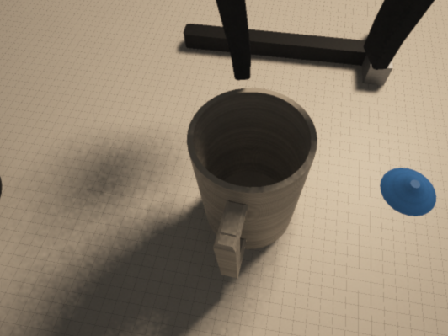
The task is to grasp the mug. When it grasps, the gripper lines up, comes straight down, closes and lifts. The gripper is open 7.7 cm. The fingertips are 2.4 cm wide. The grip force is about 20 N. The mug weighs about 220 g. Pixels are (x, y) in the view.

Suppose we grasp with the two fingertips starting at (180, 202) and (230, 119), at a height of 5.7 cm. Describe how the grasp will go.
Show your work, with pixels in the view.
Way in: clear.
The fingers overlap it by 4.2 cm from their tips.
They meet a corner or a slope.
That's too steep for friction to hold.
Answer: It slips out as the fingers close.
